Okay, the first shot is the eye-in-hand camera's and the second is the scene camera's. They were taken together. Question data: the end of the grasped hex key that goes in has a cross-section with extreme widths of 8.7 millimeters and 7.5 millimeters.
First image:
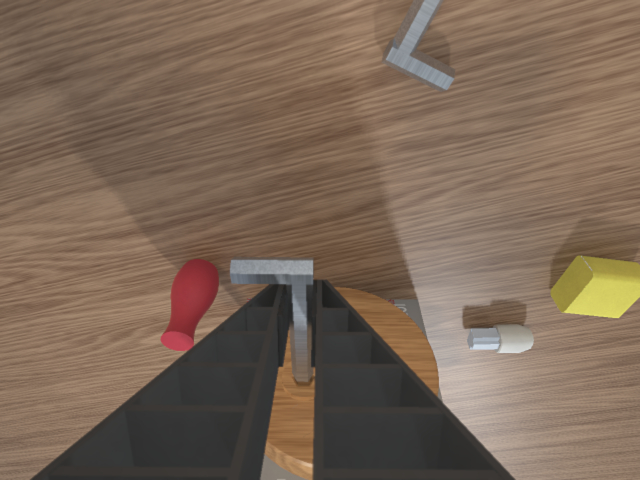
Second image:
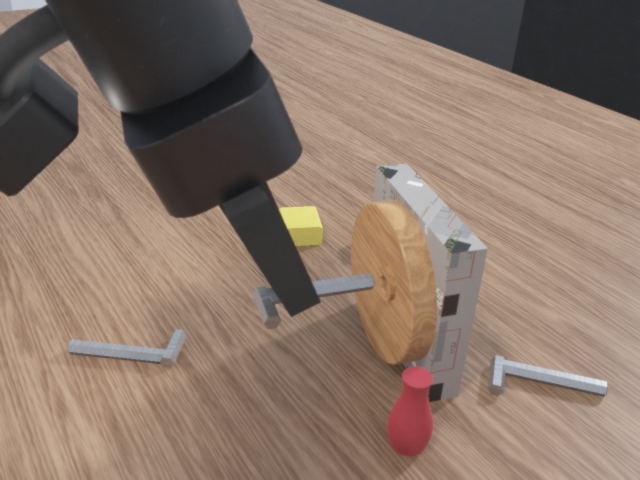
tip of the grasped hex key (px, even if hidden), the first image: (302, 373)
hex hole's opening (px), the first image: (303, 376)
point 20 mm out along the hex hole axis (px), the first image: (303, 348)
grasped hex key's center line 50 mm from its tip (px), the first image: (299, 289)
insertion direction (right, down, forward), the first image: [-0.01, 0.77, 0.64]
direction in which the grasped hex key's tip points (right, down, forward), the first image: [-0.01, 0.77, 0.64]
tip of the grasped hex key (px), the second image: (372, 281)
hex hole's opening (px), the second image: (383, 283)
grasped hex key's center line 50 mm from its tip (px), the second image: (279, 295)
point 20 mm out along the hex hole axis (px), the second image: (347, 289)
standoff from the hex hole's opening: 6.9 mm
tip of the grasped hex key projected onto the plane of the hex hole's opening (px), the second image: (384, 279)
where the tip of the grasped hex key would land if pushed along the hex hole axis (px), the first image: (303, 382)

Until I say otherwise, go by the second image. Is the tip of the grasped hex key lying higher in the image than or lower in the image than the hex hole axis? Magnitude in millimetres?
higher, 2.3 mm

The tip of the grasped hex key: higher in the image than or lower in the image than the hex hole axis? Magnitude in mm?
higher, 2.3 mm

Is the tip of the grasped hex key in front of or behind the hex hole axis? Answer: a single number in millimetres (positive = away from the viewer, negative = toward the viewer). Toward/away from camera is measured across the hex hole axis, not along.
-2.0
